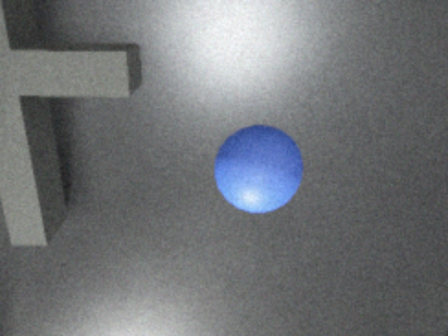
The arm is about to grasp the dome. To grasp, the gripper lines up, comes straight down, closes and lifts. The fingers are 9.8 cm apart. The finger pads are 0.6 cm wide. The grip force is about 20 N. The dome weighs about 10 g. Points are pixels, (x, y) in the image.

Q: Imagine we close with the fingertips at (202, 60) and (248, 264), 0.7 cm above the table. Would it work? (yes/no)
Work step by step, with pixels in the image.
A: Way in: clear.
The fingers overlap it by 1.0 cm from their tips.
They meet a corner or a slope.
That's too steep for friction to hold.
Answer: no
